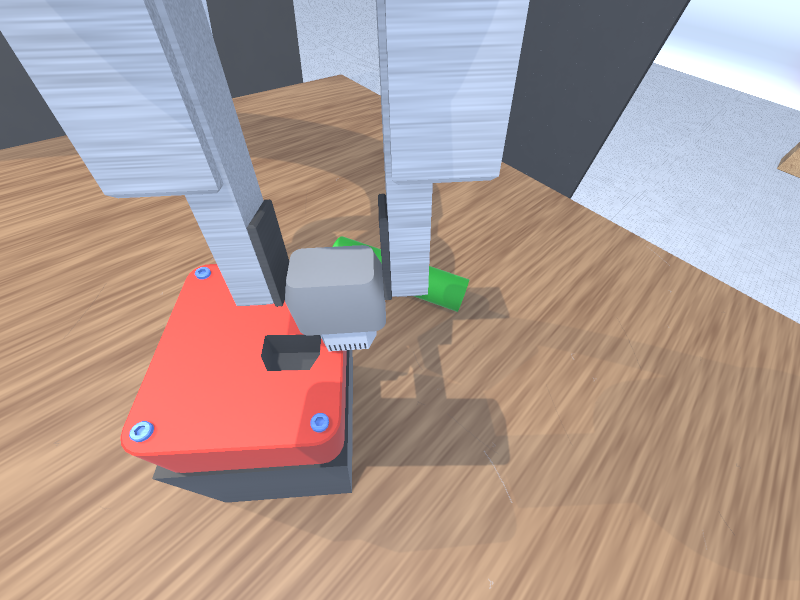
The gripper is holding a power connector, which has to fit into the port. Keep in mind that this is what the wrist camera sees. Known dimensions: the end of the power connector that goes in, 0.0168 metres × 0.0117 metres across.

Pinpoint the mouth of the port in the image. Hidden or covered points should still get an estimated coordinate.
[291, 351]
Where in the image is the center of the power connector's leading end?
[349, 333]
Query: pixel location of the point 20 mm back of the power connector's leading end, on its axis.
[338, 294]
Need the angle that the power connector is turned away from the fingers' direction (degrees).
14
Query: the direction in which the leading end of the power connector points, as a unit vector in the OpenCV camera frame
[0.01, 0.59, 0.81]
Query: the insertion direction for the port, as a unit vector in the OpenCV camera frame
[-0.10, 0.60, 0.79]
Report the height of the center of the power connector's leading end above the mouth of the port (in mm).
4.2
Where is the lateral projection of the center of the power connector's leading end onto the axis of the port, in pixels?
[288, 345]
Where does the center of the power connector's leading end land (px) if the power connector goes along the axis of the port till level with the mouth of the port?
[349, 340]
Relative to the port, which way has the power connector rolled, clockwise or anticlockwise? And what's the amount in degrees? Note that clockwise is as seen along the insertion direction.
0°
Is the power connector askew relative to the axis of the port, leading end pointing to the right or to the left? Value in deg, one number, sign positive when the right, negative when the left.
6
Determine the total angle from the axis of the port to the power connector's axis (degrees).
6
